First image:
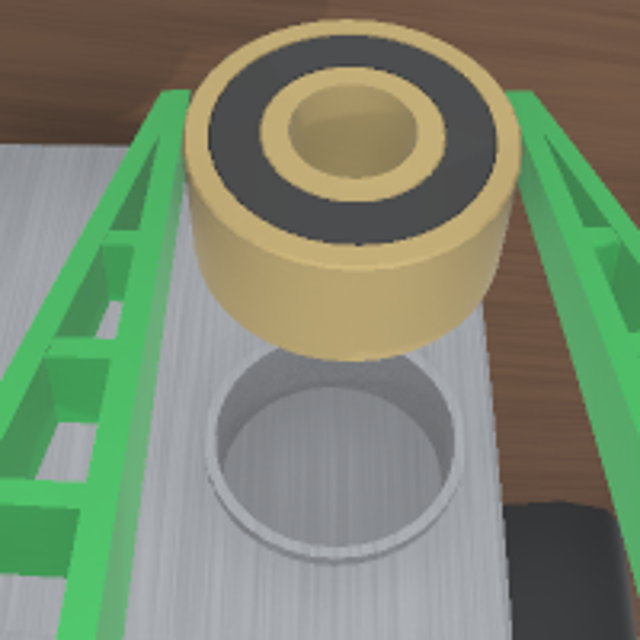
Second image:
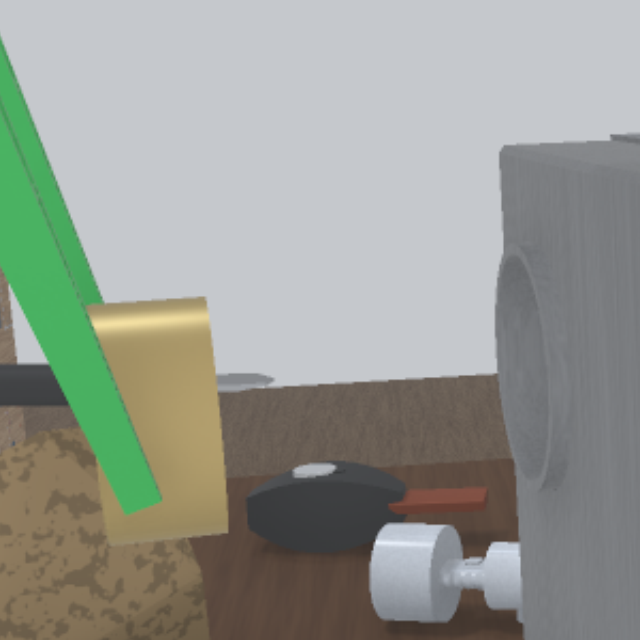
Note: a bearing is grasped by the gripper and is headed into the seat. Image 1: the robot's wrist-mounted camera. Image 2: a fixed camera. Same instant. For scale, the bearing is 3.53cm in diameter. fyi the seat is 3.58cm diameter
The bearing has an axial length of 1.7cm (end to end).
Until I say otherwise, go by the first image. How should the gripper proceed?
Shift the bearing 0.3 cm closer to the camera. Then push it straight in.
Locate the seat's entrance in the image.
[335, 436]
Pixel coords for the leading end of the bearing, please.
[347, 229]
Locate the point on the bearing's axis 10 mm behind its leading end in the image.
[350, 172]
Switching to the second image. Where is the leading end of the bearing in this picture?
[216, 414]
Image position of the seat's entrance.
[521, 368]
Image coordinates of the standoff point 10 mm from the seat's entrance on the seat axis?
[458, 373]
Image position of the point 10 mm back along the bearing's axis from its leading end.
[145, 421]
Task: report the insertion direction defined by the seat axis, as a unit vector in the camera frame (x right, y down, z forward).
[0.95, -0.09, 0.30]
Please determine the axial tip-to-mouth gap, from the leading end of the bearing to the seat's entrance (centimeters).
4.7
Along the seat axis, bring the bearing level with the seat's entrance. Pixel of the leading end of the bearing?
[522, 387]
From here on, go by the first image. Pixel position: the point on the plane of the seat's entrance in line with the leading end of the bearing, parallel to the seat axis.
[335, 418]
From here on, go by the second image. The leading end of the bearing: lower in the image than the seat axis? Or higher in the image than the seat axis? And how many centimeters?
0.3 cm lower
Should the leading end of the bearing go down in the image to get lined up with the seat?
no
